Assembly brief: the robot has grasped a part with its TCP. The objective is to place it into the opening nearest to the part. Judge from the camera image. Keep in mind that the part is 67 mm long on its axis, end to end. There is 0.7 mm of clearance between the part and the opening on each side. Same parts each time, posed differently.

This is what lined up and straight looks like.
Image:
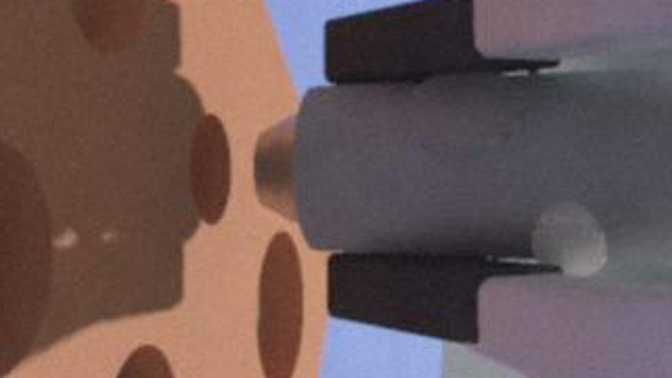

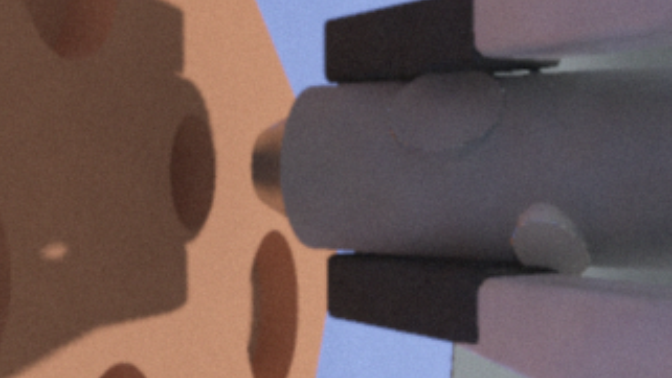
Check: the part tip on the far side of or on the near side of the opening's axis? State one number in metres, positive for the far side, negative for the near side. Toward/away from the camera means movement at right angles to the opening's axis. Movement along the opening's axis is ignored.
0.0092
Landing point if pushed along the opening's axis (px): (218, 167)
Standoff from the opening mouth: 0.0071 m

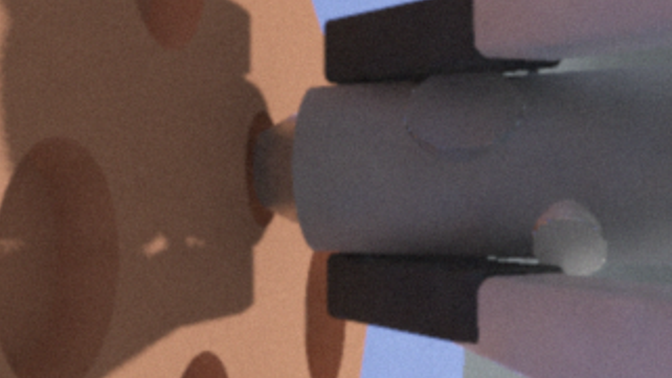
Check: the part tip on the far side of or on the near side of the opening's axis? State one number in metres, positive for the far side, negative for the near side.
0.0000
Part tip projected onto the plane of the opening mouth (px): (264, 169)
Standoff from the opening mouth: 0.0002 m

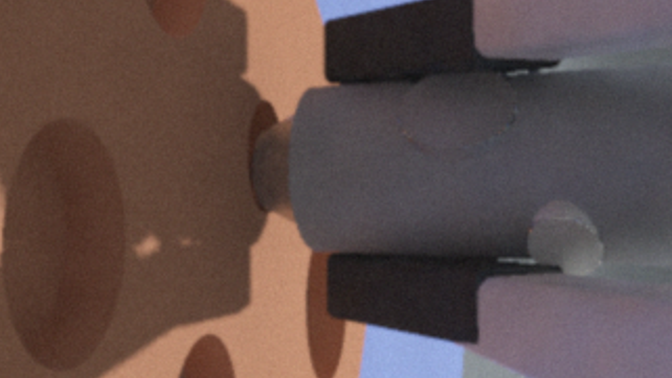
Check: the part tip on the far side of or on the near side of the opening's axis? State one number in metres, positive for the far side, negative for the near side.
-0.0016
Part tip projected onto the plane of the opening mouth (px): (263, 169)
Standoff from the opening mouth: 0.0004 m

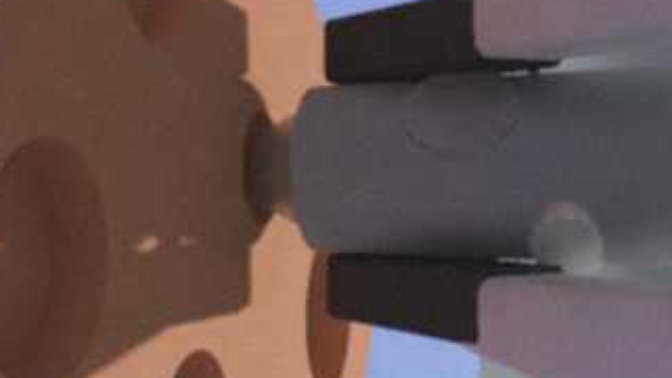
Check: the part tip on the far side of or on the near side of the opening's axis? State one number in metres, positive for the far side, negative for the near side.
0.0000
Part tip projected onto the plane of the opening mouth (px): (262, 169)
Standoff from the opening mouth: 0.0004 m

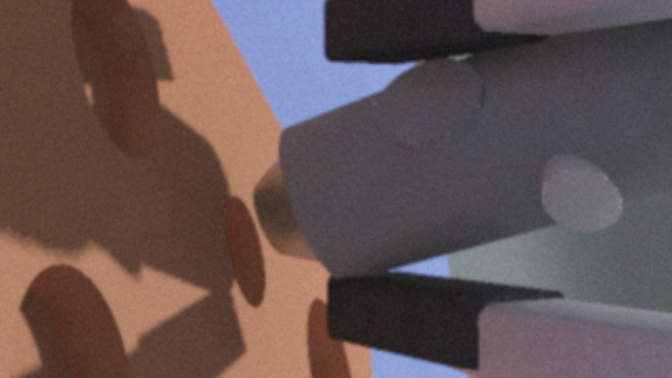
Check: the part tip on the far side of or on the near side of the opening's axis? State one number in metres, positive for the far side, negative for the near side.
-0.0018
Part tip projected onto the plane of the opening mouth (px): (236, 224)
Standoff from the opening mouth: 0.0050 m

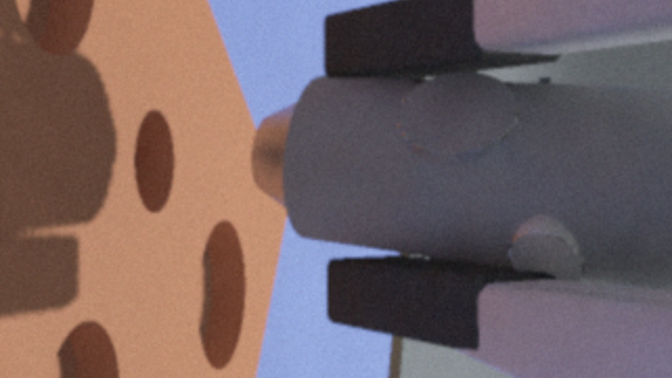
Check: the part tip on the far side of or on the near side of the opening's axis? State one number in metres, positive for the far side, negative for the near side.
-0.0045
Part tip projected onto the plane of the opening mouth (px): (143, 153)
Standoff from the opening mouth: 0.0184 m

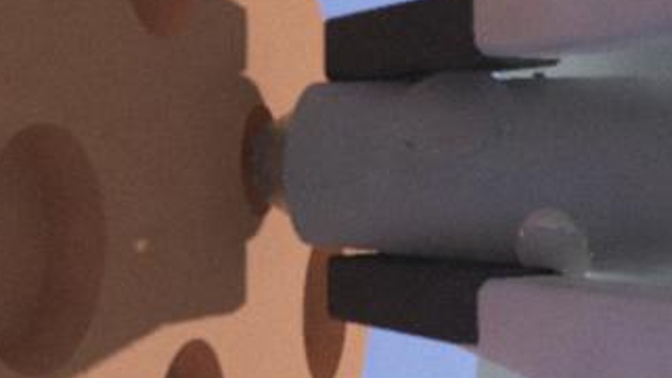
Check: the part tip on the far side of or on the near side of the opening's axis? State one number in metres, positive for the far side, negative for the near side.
0.0005
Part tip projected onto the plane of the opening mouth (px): (262, 162)
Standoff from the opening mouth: 0.0006 m
